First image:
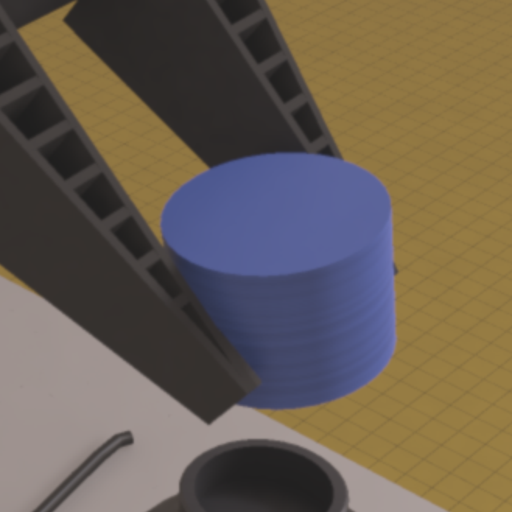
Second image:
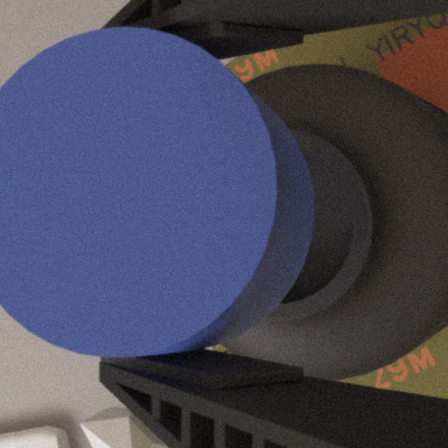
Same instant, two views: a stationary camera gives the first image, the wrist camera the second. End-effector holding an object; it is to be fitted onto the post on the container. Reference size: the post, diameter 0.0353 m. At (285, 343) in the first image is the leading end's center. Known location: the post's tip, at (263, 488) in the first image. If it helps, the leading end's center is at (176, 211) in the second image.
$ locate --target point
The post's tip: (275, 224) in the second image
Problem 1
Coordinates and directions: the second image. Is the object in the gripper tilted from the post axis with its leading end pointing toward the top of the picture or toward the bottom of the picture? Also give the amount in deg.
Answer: down, 5°

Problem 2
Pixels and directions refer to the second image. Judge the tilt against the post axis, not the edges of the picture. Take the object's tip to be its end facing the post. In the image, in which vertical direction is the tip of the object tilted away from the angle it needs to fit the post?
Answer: Down

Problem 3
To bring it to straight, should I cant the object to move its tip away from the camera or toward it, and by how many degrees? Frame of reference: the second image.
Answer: Tip toward the camera, 6°

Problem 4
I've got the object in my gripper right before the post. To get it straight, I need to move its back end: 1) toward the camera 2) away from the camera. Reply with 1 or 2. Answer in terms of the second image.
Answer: 2

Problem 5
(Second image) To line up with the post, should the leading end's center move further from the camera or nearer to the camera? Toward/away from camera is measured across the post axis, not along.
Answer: nearer

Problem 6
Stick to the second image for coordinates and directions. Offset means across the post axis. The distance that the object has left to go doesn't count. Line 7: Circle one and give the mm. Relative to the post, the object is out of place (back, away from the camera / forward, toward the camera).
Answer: Back, away from the camera, 4 mm

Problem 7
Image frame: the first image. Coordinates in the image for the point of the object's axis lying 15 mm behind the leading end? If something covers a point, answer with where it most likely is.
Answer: (280, 278)

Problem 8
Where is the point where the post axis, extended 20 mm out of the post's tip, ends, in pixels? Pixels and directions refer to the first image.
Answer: (269, 411)

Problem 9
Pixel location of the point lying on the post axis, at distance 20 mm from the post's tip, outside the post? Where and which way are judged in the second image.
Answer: (240, 226)

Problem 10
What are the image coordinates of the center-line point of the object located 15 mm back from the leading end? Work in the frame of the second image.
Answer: (147, 201)

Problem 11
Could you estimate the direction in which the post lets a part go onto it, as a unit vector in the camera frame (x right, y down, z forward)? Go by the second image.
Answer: [0.37, 0.00, 0.93]

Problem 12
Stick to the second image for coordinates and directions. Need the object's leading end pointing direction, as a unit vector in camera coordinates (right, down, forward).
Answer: [0.28, 0.10, 0.96]

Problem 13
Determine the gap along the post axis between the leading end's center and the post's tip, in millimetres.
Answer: 40 mm

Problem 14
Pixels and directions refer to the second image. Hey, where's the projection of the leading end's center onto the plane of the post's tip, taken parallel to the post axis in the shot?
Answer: (255, 210)

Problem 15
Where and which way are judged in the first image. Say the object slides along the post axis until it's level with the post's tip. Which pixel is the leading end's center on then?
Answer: (272, 502)

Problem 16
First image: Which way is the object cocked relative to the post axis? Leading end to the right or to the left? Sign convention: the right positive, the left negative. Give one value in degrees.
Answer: 8

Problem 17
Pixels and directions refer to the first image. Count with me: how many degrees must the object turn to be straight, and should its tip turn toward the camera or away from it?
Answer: 2 degrees, toward the camera.
